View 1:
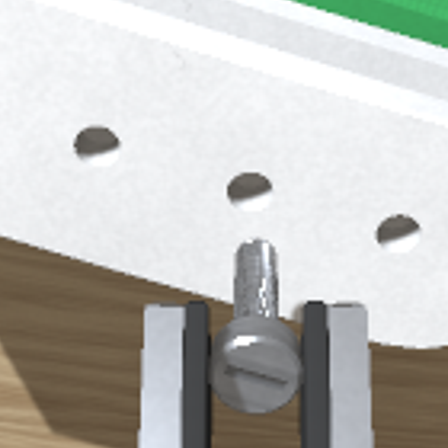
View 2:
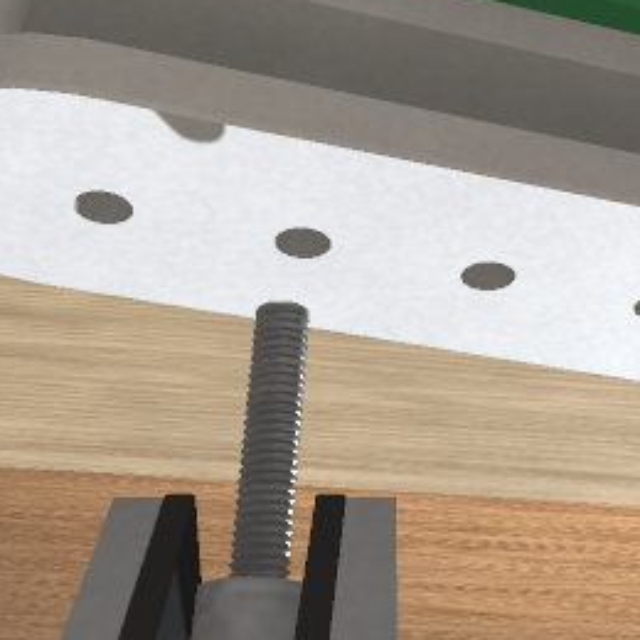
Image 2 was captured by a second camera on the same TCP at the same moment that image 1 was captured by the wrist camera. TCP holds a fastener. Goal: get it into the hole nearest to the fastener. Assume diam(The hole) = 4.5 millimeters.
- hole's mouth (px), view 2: (302, 243)
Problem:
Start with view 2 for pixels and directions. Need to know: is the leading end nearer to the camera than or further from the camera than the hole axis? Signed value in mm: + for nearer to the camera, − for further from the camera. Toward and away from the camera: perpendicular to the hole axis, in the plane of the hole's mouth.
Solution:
+2.6
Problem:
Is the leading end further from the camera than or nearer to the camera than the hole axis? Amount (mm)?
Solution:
nearer, 2.6 mm
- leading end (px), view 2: (283, 310)
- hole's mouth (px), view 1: (250, 191)
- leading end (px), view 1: (256, 256)
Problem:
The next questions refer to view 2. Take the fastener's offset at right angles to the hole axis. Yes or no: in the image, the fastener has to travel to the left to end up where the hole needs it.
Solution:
No
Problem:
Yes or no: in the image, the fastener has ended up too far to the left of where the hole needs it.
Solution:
Yes
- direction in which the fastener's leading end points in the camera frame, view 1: [0.00, -0.22, 0.98]
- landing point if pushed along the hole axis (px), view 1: (256, 215)
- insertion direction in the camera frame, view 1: [0.00, -0.33, 0.94]
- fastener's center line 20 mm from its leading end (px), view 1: (256, 365)
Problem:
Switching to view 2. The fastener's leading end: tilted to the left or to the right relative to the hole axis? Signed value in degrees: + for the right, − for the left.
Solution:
-1
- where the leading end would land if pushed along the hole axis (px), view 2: (292, 224)
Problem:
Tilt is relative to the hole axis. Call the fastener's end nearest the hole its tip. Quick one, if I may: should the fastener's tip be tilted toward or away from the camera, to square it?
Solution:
Away
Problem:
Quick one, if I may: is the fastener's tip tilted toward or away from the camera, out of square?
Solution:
Toward
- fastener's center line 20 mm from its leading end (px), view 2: (255, 620)
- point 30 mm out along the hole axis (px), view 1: (248, 381)
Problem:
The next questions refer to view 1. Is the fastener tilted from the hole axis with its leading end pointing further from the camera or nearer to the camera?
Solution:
further
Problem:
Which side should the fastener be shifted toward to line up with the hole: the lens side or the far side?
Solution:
the lens side
